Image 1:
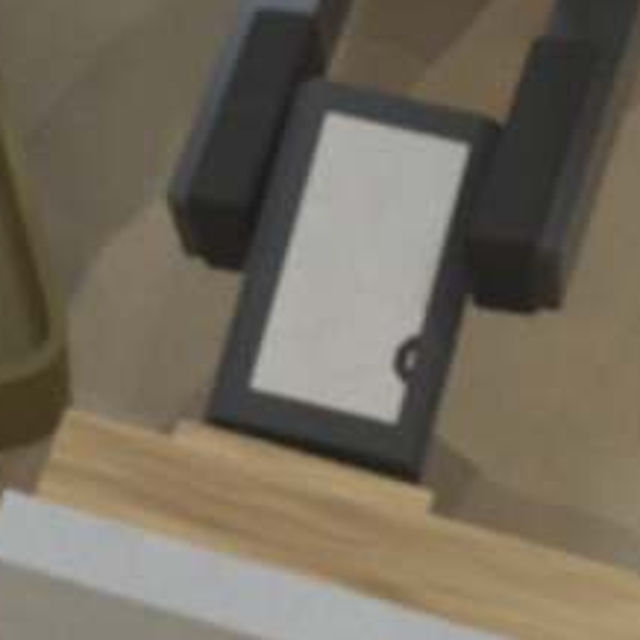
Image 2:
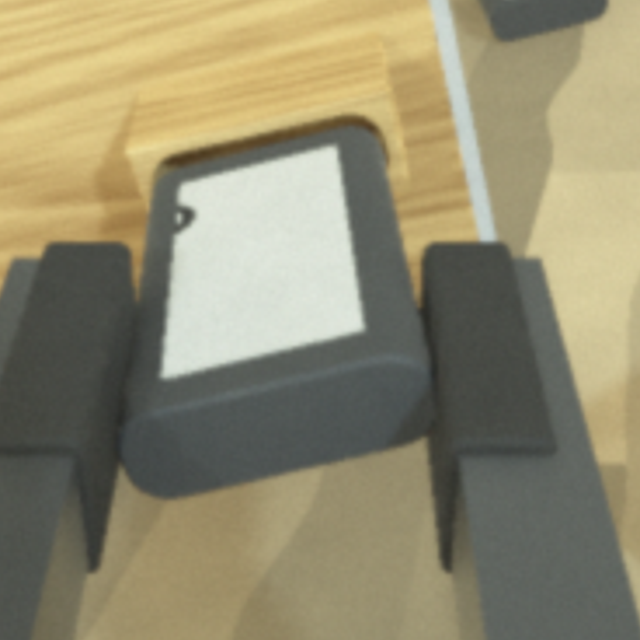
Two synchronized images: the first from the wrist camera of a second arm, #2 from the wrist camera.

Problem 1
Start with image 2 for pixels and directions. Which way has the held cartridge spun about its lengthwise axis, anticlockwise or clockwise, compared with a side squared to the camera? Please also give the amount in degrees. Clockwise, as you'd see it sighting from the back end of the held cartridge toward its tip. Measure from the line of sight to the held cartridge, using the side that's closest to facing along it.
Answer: anticlockwise, 13.3°
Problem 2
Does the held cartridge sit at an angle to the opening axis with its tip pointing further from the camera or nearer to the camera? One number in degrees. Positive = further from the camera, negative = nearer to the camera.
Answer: +2.4
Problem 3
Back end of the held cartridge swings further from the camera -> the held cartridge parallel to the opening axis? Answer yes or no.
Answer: yes
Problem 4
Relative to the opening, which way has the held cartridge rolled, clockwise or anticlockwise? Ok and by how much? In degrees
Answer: anticlockwise, 0.2°
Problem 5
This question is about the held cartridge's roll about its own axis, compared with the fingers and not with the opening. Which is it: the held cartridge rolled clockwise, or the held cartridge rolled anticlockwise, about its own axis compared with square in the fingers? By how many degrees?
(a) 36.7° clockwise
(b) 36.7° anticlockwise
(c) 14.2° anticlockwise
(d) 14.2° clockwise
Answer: c
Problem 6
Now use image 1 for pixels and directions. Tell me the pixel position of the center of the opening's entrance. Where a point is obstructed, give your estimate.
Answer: [301, 479]
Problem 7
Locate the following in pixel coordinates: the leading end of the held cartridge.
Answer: [309, 458]
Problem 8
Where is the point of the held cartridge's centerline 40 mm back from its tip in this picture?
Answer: [385, 181]
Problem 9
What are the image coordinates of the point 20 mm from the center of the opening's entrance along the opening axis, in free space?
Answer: [346, 342]
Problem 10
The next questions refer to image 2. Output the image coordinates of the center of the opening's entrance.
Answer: [269, 172]
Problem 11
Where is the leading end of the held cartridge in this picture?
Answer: [268, 184]
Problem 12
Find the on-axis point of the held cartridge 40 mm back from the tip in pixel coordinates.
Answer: [275, 372]
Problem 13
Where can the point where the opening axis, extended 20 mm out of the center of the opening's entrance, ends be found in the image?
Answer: [266, 258]
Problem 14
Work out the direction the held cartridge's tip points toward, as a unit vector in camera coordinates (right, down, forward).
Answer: [-0.05, -0.49, 0.87]
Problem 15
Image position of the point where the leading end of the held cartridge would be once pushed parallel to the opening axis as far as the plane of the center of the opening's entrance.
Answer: [268, 172]
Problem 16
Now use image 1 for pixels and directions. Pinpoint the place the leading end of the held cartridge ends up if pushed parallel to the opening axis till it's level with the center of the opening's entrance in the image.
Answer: [302, 479]
